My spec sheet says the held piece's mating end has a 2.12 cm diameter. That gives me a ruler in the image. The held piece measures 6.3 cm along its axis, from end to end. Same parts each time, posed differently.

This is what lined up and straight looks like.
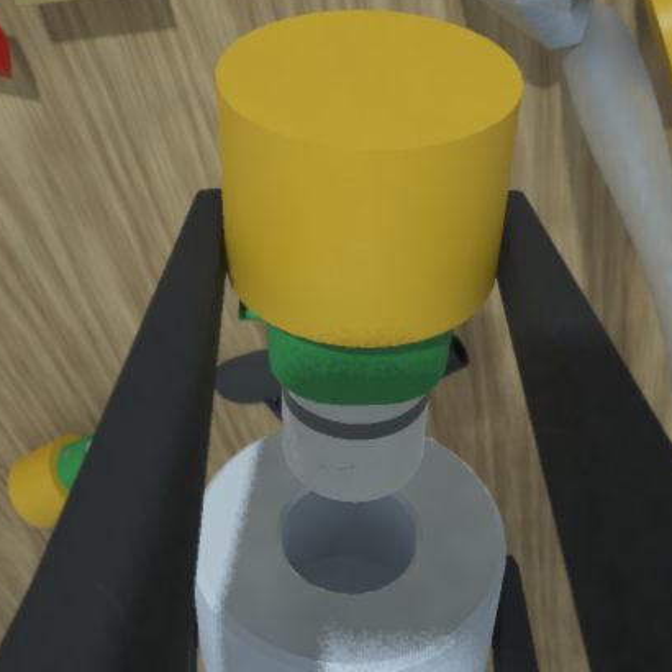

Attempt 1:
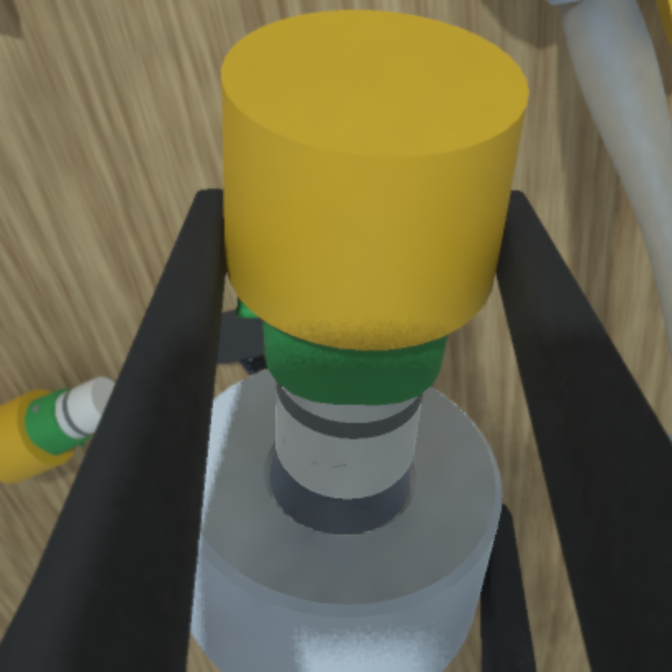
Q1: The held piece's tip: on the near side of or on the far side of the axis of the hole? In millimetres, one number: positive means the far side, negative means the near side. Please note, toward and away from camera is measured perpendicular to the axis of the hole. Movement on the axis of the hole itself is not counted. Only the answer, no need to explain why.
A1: -0.4

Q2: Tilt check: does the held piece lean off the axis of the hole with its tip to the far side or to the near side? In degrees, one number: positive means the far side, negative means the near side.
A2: 0

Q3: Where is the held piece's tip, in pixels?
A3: x=344, y=445

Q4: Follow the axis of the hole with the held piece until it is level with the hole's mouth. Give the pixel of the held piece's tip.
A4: x=341, y=474

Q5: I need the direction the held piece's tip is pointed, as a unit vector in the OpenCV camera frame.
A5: [-0.05, 0.79, 0.61]

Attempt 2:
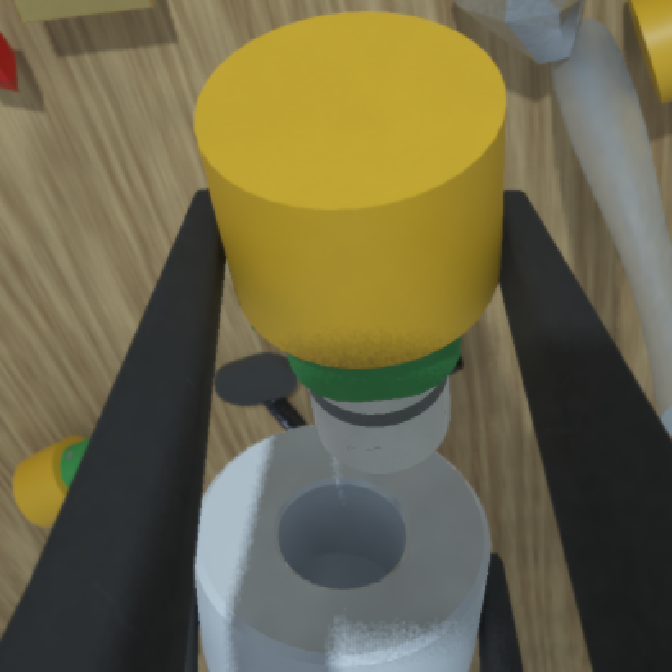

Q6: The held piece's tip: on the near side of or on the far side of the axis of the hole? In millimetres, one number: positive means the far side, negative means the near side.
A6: +1.0

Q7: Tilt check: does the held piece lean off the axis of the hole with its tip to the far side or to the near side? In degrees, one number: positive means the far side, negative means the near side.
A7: +11

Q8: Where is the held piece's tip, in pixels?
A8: x=382, y=417

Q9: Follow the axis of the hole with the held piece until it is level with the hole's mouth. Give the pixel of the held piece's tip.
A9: x=375, y=528

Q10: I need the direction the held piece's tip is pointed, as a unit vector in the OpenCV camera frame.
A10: [0.09, 0.69, 0.72]

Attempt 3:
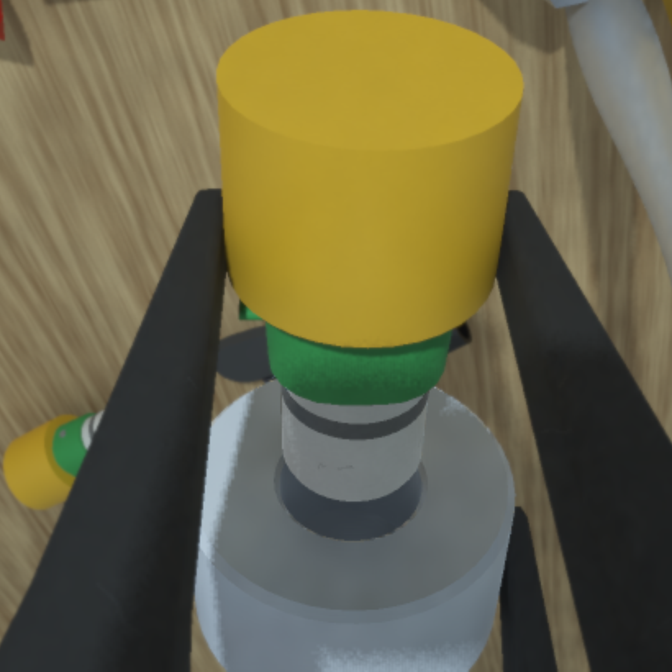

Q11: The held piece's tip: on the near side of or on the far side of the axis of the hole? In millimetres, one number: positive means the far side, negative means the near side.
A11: -0.1

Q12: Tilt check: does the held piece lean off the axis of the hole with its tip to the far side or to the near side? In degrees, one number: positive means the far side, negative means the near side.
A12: 0

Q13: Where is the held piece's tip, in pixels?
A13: x=351, y=449

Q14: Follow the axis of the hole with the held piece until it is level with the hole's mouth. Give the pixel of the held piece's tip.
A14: x=350, y=479

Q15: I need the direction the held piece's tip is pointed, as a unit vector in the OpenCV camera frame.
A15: [-0.03, 0.80, 0.59]

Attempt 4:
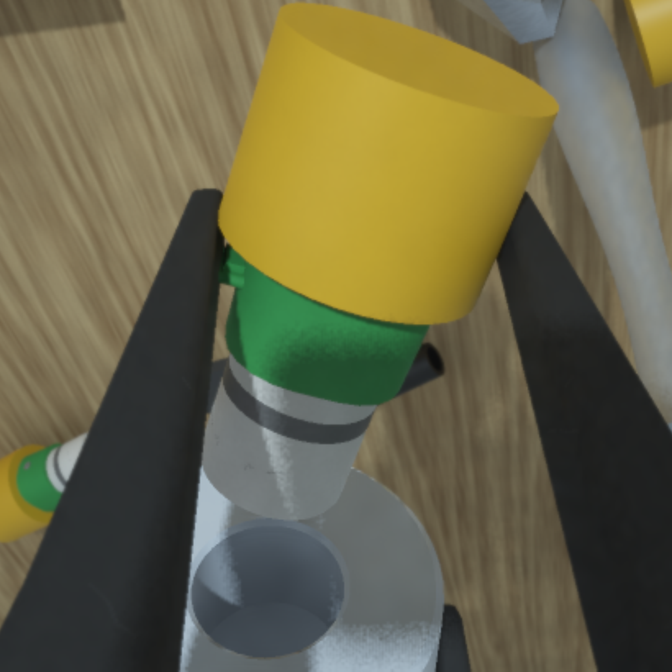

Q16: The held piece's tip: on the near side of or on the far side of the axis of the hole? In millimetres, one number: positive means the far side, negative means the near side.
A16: +8.2

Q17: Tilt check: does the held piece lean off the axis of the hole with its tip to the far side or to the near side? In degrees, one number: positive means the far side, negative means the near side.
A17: -11

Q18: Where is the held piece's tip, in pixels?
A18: x=269, y=471

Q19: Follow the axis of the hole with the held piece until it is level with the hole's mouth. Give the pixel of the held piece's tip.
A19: x=271, y=537

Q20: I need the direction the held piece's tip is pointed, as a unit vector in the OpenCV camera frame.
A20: [-0.31, 0.87, 0.38]

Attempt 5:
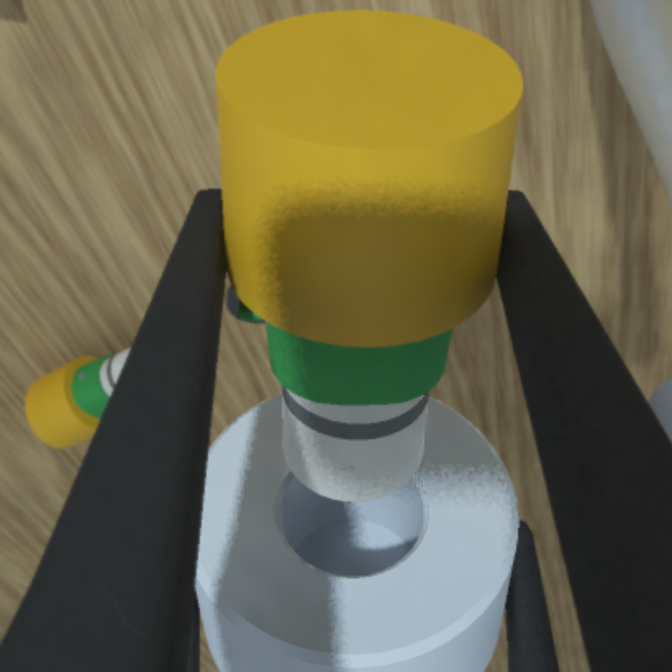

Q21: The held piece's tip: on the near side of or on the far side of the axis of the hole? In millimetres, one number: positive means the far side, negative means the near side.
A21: +4.5

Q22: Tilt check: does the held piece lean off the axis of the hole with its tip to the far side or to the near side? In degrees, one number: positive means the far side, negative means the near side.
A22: -6

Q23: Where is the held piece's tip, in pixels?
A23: x=352, y=449

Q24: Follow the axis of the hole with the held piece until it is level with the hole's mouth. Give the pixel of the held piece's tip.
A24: x=353, y=483

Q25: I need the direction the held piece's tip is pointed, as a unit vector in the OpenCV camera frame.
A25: [-0.02, 0.81, 0.59]

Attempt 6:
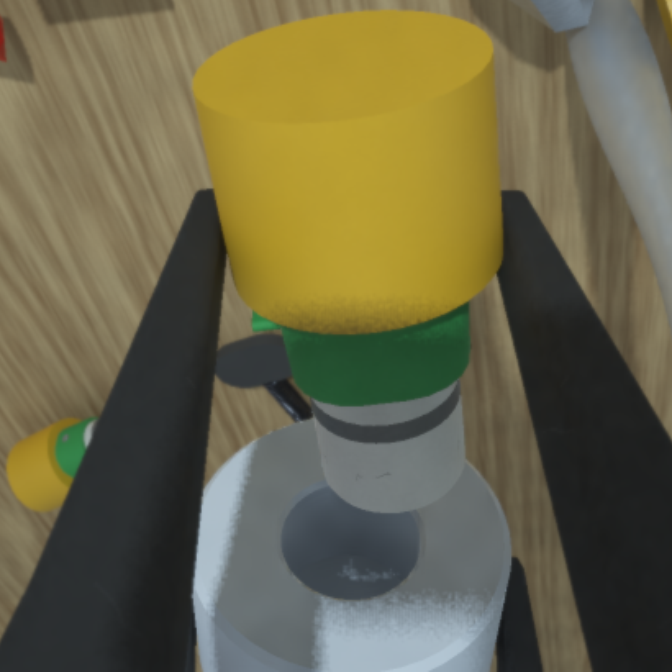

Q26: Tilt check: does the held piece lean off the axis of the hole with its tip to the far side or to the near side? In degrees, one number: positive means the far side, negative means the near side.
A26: -6

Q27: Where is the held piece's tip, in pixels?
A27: x=394, y=463

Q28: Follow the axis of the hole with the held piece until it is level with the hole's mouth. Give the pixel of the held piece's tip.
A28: x=388, y=537

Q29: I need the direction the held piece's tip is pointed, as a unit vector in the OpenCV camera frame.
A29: [0.12, 0.85, 0.51]

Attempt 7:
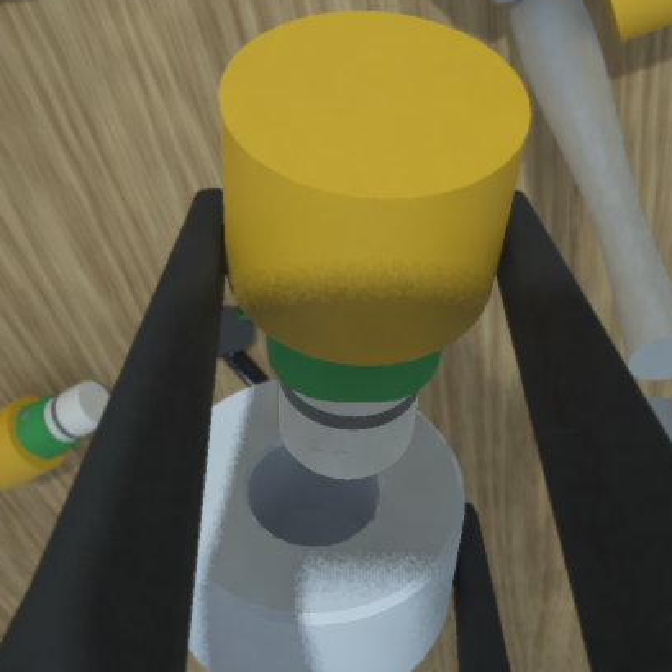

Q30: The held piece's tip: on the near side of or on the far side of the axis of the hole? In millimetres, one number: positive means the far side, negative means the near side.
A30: -1.1

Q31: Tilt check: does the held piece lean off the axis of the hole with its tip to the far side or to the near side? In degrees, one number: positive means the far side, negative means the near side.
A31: +6

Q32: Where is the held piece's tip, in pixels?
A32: x=345, y=423

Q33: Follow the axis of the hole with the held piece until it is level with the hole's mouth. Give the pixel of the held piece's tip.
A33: x=341, y=493

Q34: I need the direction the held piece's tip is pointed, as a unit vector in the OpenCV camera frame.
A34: [-0.05, 0.71, 0.70]
